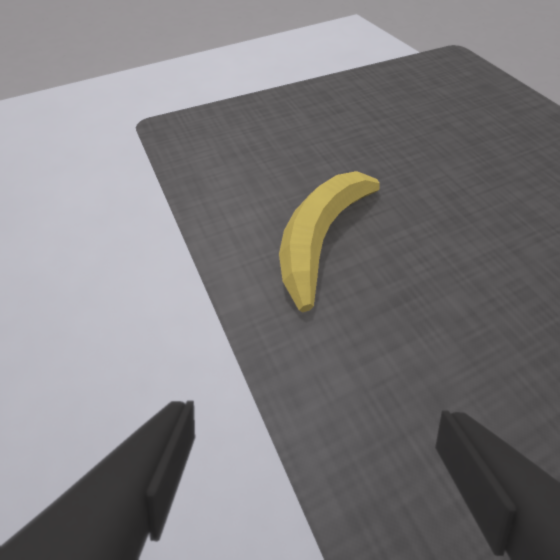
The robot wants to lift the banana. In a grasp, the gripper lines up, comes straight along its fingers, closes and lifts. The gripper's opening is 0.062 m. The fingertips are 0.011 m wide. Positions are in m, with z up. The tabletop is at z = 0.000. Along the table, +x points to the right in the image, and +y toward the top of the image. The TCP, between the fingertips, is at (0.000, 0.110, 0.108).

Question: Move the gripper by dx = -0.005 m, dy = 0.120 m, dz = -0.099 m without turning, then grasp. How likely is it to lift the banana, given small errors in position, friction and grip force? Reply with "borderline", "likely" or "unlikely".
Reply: likely
